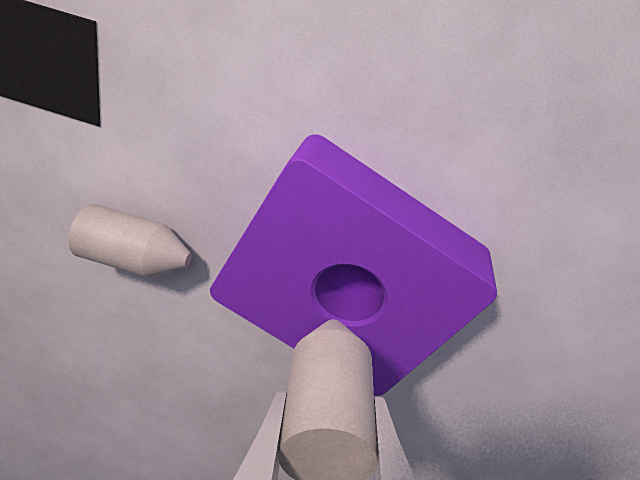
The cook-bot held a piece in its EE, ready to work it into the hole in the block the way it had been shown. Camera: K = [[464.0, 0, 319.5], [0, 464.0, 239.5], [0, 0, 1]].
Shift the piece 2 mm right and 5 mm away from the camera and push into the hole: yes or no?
No. Swing the piece's back end 9° left, pivoting on its tip. Then make that move, and guide it straight in.
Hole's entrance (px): (348, 296)
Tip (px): (333, 327)
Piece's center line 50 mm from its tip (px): (327, 449)
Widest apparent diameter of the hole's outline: 70 px
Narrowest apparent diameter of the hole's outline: 55 px
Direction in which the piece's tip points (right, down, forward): [0.06, -0.52, 0.85]
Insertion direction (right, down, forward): [0.21, -0.51, 0.84]
